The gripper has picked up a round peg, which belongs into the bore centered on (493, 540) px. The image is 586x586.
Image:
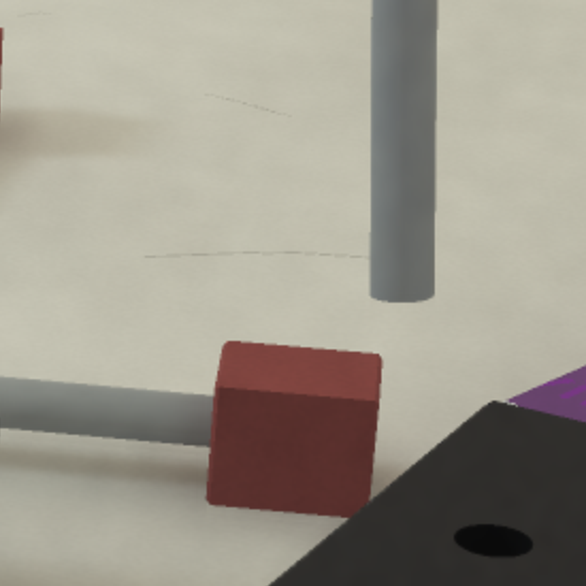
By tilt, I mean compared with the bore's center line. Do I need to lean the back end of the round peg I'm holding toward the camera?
Yes.
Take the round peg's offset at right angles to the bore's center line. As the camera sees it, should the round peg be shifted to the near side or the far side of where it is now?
the near side
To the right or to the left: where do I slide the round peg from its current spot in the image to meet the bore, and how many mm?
To the right, 10 mm
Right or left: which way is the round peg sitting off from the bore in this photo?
left
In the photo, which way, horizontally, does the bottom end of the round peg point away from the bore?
Right
